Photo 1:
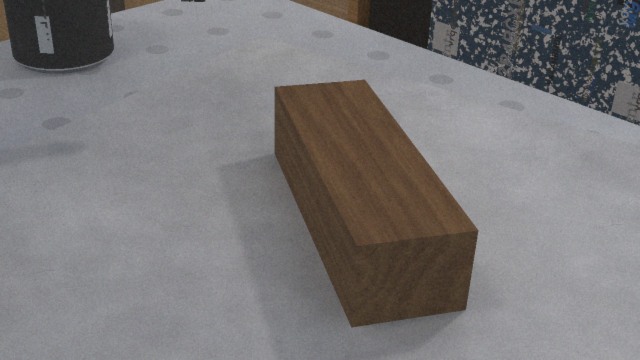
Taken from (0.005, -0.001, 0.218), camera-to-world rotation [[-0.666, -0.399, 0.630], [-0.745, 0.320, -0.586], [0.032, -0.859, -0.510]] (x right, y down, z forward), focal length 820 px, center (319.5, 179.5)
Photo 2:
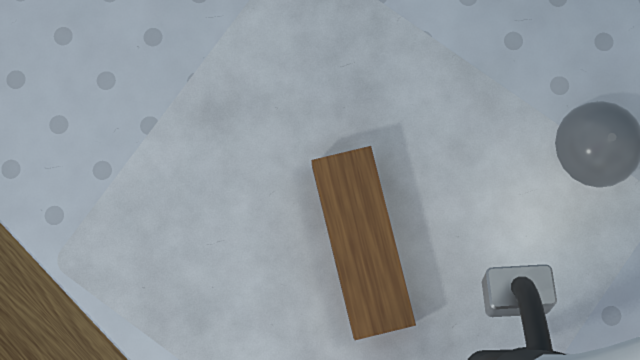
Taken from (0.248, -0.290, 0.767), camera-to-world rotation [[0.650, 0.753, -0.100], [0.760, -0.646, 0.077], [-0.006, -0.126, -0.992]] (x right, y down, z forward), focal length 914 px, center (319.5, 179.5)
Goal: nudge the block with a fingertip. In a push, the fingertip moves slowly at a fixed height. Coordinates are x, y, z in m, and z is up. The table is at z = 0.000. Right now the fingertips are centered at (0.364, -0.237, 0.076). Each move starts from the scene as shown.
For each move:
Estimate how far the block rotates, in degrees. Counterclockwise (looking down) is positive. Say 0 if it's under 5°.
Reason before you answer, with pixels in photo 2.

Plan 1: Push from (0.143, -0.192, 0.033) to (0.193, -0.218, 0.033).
Center of mass: (362, 243)
Path: (332, 118) to (349, 185)
The line of the push goes through the center of mass.
That leaves almost no lever to turn it.
Answer: 0

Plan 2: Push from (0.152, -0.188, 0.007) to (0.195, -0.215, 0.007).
Center of mass: (362, 243)
Path: (343, 129) to (352, 188)
The line of the push goes through the center of mass.
That leaves almost no lever to turn it.
Answer: 0
